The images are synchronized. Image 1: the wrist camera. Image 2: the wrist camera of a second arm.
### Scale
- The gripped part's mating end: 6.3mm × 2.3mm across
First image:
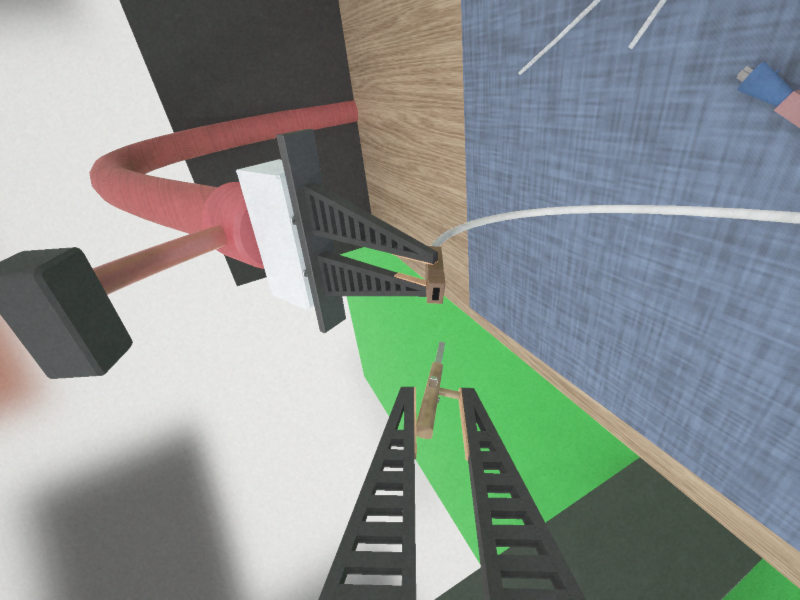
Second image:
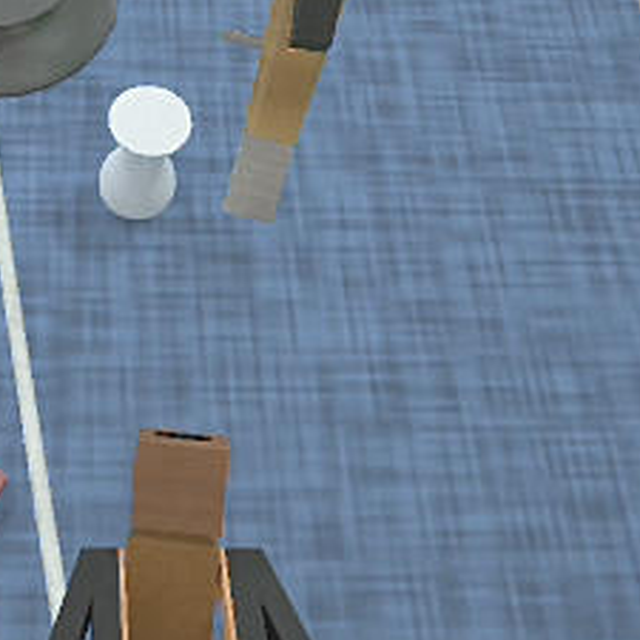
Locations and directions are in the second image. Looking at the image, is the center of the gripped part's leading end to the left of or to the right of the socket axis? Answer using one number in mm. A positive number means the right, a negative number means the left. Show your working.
Tip at (246, 215), socket at (183, 436)
Gap along the axis ≈ 28.5 mm
Pushed straight in, it lands at (226, 438)
Its miss has a component of 43.0 px to the right
Scale that way ≈ 7.93 px/mm
Offset = 43.0 / 7.93 = 5.4 mm
Answer: 5.4
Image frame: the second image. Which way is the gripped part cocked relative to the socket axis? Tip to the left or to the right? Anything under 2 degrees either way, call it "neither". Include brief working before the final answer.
Tip at (246, 215)
10 mm back along its center line: (268, 138)
If it were straight, that would be at (253, 136)
The difference has a component of 14.4 px to the right
At about 8.14 px/mm, that's 14.4 / 8.14 = 1.8 mm
Its rear end leans asin(1.8 / 10) = 10° that way, so its tip points to the left
Answer: left
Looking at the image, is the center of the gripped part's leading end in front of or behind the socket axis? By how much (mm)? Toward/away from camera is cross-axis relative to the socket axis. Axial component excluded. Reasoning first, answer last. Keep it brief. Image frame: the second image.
The second image: tip at (246, 215), socket at (183, 436)
The first image: tip at (441, 346), socket at (435, 294)
Let g be the gap along the axis, d the offset away from the second image's camera, and s the offset to the right in the second image
s ≈ 5.4 mm
In the second image it looks 28.2 mm out along the axis: 0.98 g + 0.2 d = 28.2
In the first image it looks 0.7 mm across the axis (right is positive): 0.98 d - 0.19 s = 0.7
Solving: g = 28.4 mm, d = 1.8 mm
Answer: 1.8 mm behind
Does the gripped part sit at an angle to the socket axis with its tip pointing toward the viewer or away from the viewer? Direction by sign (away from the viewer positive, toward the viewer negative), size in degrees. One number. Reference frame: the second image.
11
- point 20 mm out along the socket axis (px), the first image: (438, 322)
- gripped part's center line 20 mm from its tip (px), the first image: (432, 389)
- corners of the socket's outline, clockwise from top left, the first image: (433, 287), (440, 287), (438, 300), (431, 300)
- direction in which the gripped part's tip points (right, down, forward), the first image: [0.24, -0.70, 0.68]
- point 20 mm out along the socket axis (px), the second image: (197, 279)
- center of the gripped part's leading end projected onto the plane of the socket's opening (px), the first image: (438, 303)
